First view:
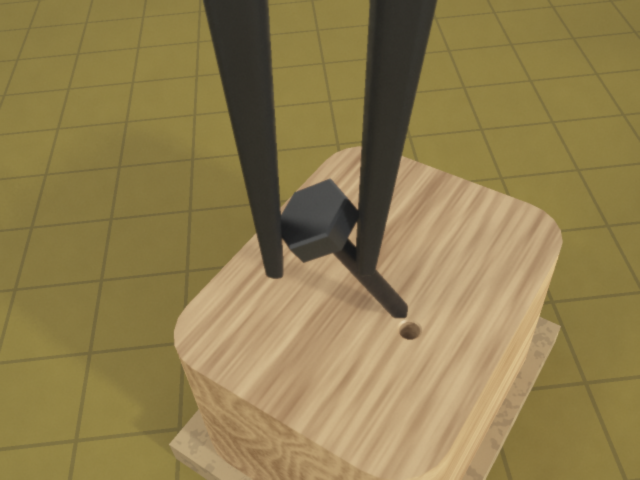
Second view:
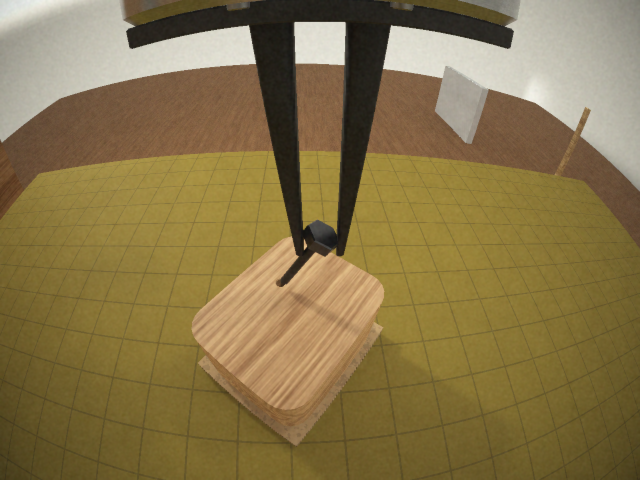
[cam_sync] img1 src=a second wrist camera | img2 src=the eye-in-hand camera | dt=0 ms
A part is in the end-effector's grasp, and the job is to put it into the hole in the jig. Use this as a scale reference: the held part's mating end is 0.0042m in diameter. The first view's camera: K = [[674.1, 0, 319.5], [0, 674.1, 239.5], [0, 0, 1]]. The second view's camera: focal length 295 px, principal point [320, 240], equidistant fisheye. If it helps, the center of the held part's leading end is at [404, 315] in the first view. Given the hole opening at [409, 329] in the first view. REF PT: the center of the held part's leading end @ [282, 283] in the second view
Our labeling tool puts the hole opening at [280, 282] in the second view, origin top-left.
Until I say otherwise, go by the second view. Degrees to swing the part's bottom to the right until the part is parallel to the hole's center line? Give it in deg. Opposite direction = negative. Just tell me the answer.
+28

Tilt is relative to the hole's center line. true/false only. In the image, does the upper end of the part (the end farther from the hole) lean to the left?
false

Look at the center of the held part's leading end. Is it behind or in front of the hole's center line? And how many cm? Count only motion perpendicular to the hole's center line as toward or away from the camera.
In front, 0.2 cm

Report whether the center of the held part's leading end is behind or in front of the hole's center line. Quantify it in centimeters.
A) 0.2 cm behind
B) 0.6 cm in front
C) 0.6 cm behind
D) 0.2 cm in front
D
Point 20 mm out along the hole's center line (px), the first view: [414, 271]
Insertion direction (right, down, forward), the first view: [0.05, 0.67, 0.74]
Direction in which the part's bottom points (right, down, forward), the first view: [0.52, 0.55, 0.65]
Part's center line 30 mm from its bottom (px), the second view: [313, 247]
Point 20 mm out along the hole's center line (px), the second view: [278, 256]
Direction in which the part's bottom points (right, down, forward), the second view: [-0.52, 0.61, 0.60]
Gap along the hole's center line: 0.2 cm
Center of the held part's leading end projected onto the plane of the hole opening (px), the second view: [282, 286]
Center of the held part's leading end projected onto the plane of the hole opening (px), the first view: [403, 322]
